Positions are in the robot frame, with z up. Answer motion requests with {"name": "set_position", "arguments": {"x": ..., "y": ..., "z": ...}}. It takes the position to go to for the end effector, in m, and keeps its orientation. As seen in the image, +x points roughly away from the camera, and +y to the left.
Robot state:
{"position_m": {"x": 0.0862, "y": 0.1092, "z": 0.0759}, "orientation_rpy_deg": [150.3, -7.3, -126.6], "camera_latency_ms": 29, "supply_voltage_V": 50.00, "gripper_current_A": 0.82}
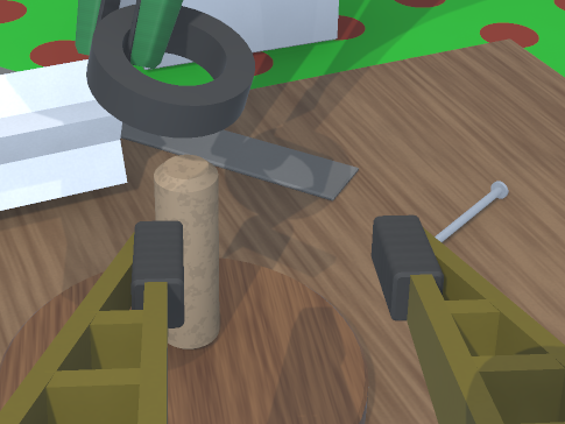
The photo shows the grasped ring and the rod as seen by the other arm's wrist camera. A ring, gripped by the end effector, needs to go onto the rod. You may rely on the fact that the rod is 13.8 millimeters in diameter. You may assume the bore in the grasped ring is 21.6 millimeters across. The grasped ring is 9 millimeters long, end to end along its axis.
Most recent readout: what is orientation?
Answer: [150.3, -7.3, -126.6]
